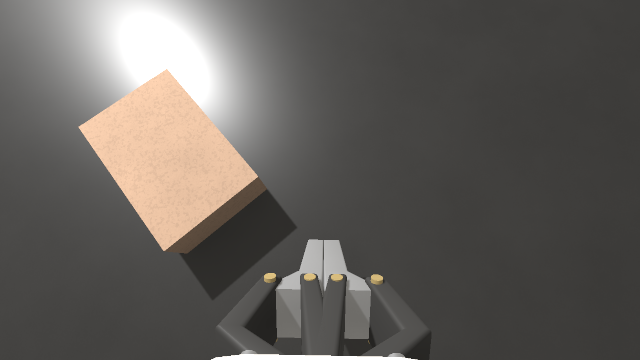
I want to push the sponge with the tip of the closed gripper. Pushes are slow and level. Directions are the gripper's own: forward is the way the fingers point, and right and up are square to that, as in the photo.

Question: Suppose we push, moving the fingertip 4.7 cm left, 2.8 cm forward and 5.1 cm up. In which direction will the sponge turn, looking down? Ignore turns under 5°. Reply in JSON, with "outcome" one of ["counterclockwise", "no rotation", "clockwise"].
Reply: {"outcome": "counterclockwise"}
